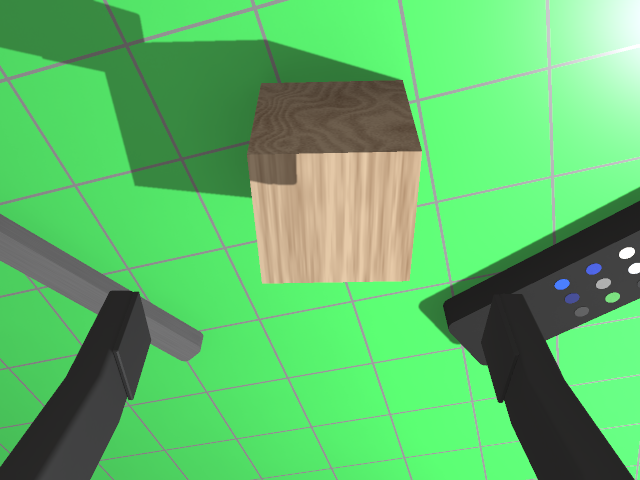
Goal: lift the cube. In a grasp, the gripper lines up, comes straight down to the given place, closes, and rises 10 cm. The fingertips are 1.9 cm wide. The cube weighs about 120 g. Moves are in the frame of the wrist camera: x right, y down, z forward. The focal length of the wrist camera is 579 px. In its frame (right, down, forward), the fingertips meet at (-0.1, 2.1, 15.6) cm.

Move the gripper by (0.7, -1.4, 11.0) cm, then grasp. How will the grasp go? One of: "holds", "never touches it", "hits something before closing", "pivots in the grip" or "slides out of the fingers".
never touches it
